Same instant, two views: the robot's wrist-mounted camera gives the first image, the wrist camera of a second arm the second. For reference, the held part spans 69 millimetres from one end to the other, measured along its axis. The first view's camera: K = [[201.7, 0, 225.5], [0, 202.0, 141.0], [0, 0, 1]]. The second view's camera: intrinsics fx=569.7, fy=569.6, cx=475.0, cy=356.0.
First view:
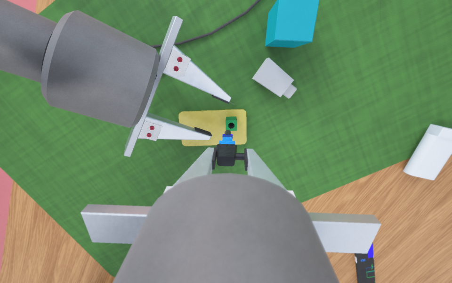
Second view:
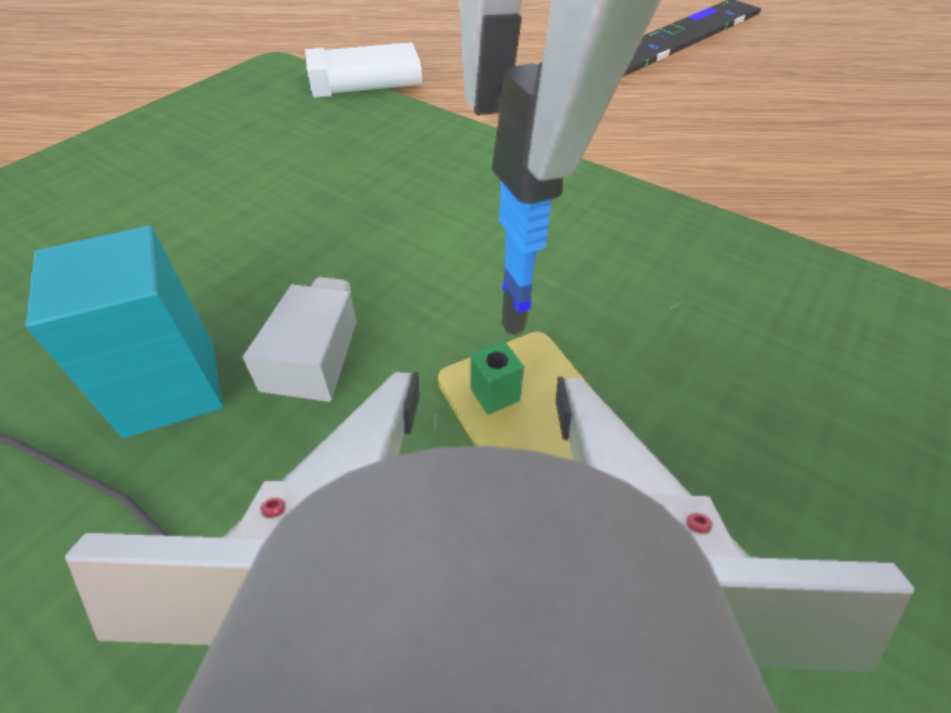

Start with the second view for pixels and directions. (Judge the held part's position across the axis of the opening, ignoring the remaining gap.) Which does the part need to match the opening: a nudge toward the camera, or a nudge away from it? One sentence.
It needs a nudge away from the camera.

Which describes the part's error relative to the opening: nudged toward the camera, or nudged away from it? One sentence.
It's nudged toward the camera.

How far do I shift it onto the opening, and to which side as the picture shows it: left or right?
4.3 mm to the left

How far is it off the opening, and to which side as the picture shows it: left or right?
4.3 mm to the right
